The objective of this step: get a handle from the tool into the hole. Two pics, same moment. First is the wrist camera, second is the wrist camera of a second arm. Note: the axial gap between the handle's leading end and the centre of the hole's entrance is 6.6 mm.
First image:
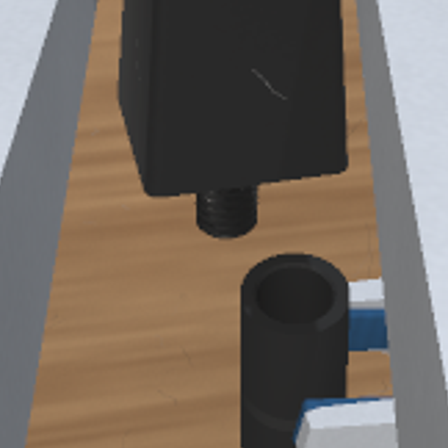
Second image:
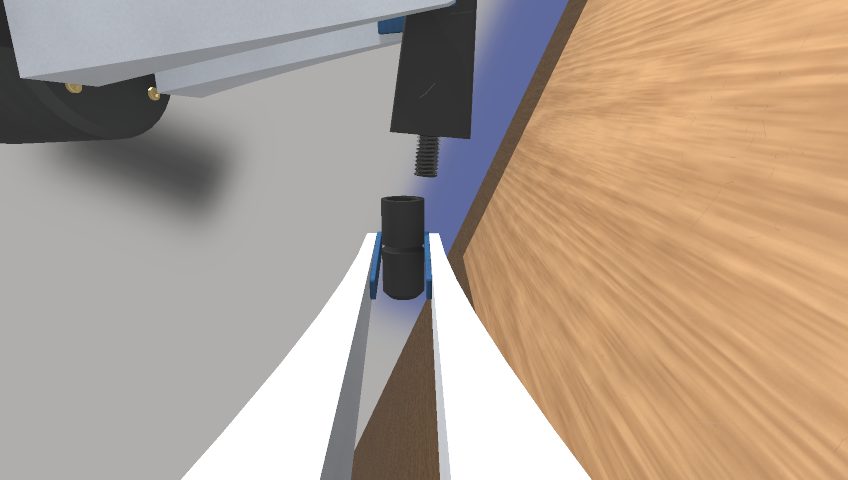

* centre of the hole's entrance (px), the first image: (295, 292)
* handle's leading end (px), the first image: (226, 221)
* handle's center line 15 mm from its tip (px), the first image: (227, 117)
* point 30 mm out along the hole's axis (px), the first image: (298, 93)
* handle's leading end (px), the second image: (425, 175)
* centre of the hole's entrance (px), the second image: (402, 198)
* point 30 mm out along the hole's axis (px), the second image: (401, 99)
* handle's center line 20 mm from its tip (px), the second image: (431, 112)
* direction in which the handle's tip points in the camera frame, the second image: [-0.09, 0.96, 0.27]
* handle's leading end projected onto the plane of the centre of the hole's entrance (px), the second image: (425, 195)
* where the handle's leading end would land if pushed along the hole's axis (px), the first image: (227, 261)
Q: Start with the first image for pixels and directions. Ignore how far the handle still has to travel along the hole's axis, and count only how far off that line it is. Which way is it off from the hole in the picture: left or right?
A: Left
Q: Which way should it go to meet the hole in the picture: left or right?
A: Right
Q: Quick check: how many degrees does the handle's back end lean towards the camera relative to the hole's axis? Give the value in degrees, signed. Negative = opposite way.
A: -6
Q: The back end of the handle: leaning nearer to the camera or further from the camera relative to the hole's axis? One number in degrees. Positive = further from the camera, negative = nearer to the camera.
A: 6
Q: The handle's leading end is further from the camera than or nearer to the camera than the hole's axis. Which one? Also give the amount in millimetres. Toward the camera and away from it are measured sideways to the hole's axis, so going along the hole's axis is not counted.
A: 5.4 mm further
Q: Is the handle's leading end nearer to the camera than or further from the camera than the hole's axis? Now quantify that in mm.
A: 5.4 mm further
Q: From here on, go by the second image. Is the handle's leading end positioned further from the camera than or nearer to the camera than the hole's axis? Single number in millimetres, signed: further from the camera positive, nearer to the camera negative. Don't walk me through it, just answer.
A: 7.0
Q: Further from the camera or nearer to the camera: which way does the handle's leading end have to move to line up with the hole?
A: nearer
